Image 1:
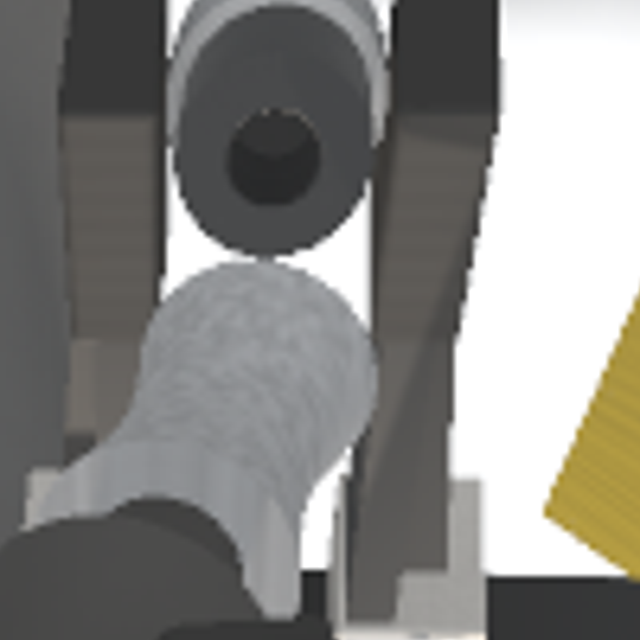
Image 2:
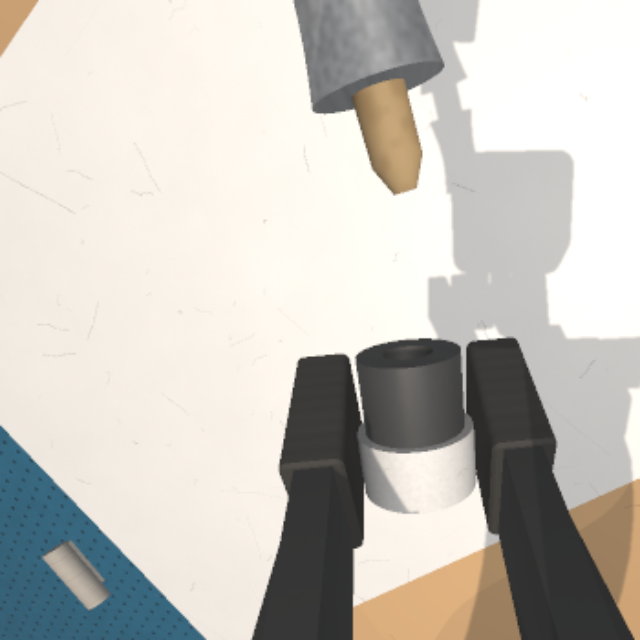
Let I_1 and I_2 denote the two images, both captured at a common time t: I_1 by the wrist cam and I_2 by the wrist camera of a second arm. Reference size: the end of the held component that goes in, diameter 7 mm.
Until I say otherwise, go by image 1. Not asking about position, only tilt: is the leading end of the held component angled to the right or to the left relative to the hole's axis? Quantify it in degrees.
Right, 11°

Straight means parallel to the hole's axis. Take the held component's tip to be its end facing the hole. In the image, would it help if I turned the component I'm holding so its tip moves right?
No

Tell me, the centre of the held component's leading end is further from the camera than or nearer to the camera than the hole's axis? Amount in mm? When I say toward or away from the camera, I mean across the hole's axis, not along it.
Further, 3 mm

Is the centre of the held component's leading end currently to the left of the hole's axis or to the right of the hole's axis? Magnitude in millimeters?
Right, 2 mm

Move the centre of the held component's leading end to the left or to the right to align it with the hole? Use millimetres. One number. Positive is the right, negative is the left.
-2
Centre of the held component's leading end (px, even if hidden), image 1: (290, 307)
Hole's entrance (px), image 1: (273, 159)
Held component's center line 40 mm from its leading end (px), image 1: (156, 583)
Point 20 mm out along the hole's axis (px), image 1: (269, 255)
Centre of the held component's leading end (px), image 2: (405, 191)
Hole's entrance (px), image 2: (407, 352)
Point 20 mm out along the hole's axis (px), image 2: (394, 215)
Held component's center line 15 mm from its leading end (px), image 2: (370, 60)
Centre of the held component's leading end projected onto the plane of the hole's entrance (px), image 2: (419, 356)
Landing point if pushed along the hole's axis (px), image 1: (292, 193)

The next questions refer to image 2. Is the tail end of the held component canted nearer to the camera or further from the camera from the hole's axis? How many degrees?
0°
